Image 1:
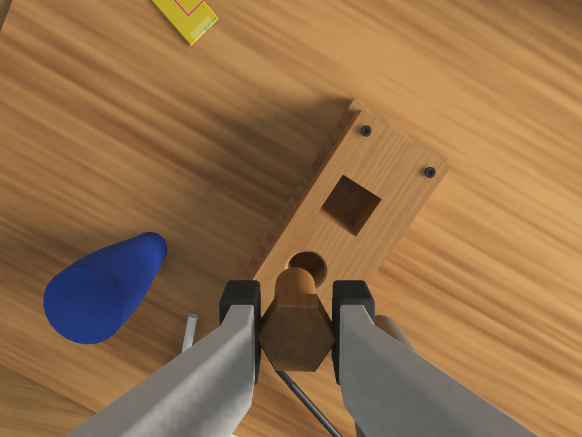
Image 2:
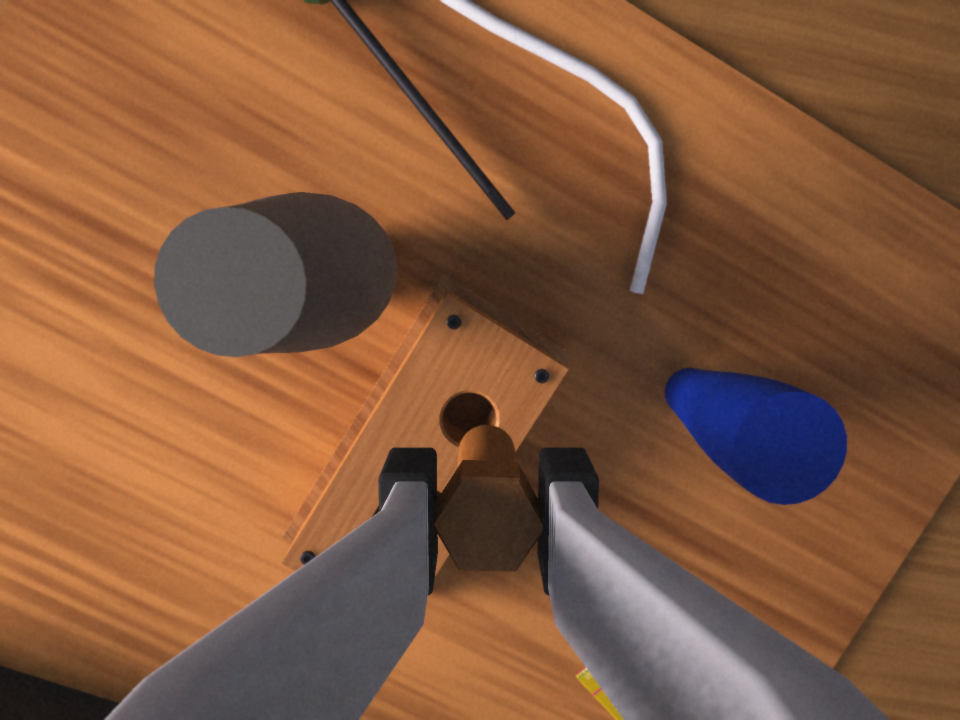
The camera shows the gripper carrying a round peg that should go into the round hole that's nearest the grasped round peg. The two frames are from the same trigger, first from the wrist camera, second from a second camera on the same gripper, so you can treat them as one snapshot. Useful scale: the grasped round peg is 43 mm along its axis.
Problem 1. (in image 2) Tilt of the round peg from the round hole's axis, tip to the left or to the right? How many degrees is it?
right, 3°

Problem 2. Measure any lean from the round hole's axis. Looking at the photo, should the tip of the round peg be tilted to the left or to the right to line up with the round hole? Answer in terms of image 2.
To the left.

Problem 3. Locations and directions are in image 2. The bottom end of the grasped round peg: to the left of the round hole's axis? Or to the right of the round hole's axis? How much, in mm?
right, 3.4 mm

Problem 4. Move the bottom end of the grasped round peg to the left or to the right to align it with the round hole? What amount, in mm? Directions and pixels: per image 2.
left, 3.4 mm

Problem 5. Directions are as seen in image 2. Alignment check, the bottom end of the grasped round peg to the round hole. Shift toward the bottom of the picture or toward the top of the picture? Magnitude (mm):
up, 2.4 mm

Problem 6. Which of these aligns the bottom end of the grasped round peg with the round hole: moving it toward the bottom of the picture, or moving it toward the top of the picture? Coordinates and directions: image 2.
up

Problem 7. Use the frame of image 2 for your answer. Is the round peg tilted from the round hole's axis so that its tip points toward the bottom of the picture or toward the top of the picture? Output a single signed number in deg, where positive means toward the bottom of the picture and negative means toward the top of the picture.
-2
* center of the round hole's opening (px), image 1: (306, 270)
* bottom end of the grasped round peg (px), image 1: (295, 286)
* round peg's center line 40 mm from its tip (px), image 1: (296, 334)
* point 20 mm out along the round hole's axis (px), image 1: (304, 288)
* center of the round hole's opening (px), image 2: (469, 419)
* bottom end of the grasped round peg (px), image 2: (486, 452)
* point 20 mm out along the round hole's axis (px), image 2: (472, 438)
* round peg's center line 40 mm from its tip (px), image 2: (488, 518)
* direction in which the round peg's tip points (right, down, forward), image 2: [0.00, -0.19, 0.98]
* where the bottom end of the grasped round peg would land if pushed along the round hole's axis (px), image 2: (481, 428)
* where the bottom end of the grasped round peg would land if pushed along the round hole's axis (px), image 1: (297, 264)

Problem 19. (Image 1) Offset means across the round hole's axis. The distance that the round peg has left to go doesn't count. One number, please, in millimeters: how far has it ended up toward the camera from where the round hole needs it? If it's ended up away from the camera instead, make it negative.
+2.1 mm
